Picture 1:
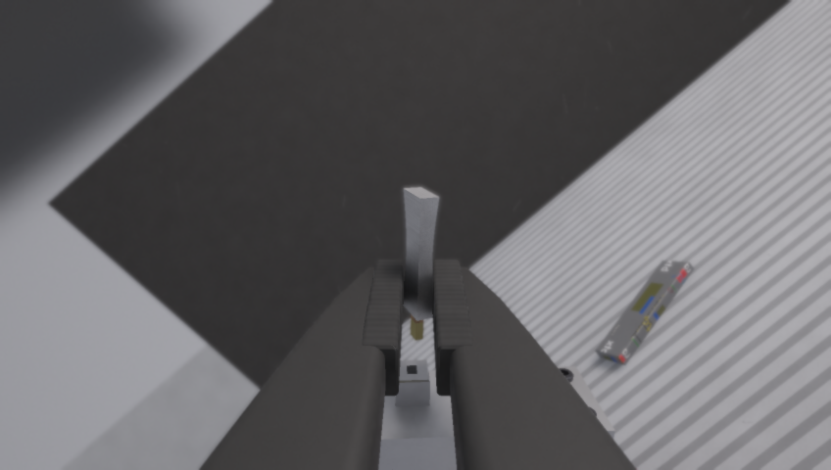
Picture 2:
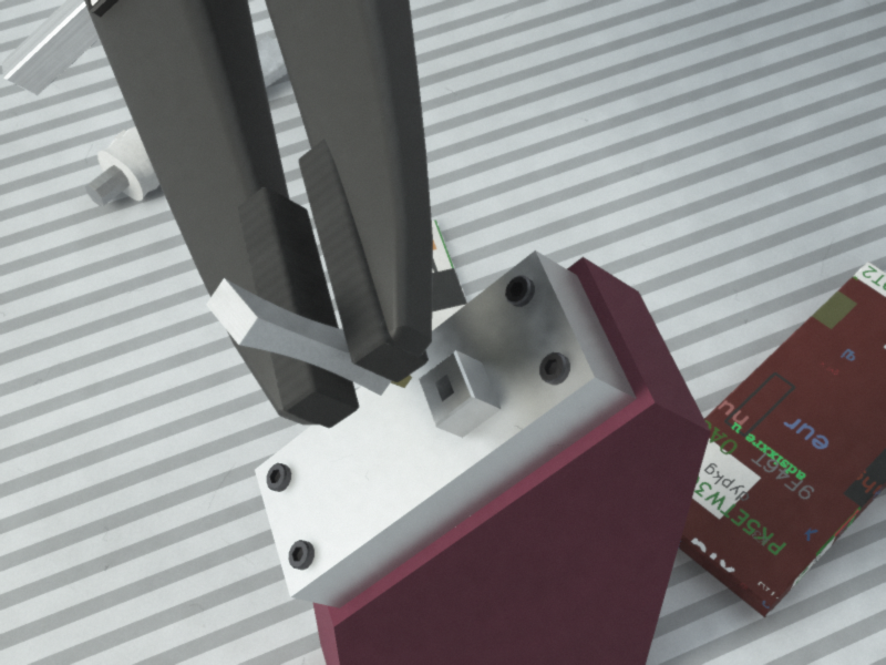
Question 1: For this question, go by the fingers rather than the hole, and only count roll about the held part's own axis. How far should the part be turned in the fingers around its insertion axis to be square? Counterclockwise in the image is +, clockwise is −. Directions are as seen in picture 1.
-23°
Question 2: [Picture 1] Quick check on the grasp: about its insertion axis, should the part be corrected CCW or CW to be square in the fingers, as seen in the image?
CW
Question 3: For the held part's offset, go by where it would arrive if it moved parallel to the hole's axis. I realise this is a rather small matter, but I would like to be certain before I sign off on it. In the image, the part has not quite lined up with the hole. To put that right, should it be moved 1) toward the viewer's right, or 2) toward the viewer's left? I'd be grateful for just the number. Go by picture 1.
2
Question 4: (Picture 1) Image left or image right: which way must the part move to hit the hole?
Image left
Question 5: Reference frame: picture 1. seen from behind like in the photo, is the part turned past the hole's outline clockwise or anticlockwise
anticlockwise
